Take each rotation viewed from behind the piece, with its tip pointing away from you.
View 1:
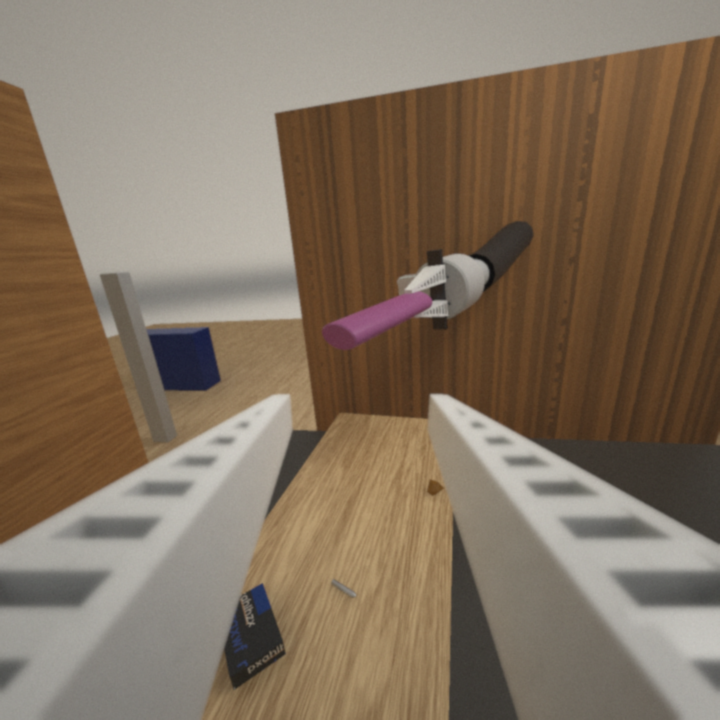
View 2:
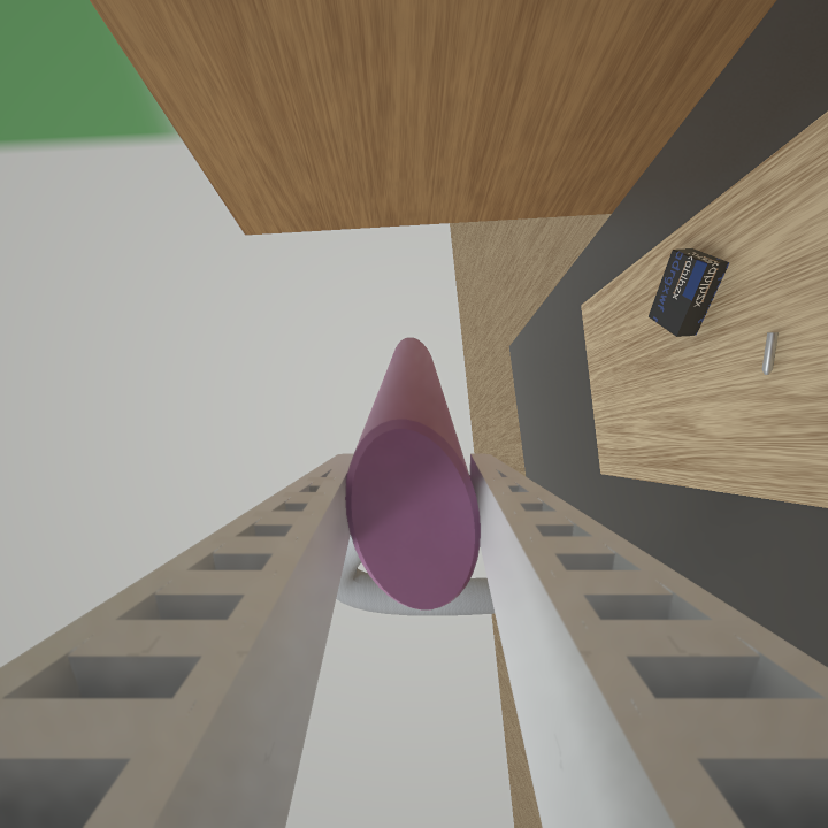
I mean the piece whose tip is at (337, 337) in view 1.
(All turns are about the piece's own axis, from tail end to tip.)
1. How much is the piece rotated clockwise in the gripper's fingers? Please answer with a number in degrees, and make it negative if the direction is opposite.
-10

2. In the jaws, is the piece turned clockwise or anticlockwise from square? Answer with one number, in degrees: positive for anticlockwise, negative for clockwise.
10
